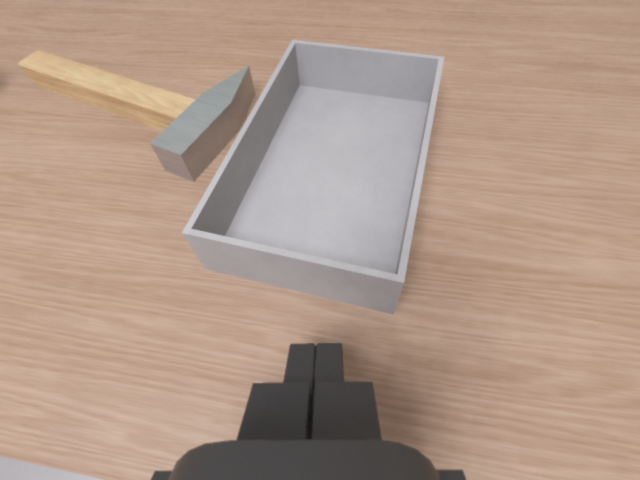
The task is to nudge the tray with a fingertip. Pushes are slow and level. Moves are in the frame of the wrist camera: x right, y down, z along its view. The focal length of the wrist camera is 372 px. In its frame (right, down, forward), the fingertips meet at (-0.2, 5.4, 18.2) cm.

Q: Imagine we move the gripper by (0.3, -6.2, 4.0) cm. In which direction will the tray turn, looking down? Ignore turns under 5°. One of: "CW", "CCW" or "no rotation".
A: no rotation

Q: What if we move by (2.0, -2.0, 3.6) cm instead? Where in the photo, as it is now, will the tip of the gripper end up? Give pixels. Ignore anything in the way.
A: (350, 299)

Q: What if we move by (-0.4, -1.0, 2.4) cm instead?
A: (308, 319)

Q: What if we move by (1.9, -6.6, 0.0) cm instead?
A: (355, 216)

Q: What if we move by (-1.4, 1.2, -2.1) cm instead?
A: (283, 393)

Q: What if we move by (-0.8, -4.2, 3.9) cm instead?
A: (303, 260)

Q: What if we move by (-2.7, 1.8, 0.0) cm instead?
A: (261, 386)
